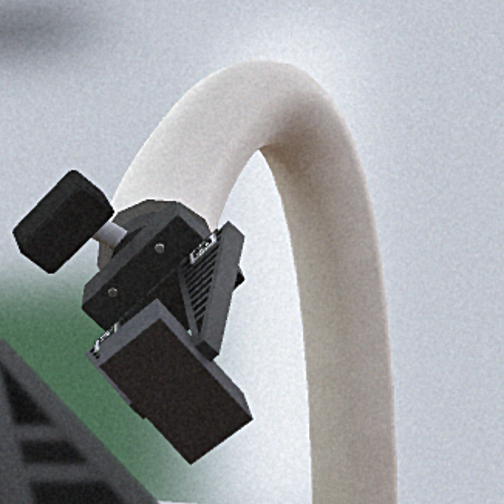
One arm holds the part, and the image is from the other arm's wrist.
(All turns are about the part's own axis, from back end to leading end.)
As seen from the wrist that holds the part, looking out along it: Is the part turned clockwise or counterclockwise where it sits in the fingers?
counterclockwise
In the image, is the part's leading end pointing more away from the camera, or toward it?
toward
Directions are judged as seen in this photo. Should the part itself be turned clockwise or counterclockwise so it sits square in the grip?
counterclockwise
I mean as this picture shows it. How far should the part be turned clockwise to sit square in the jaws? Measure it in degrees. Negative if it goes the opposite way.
-4.2
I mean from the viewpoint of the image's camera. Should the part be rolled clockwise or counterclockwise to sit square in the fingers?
counterclockwise
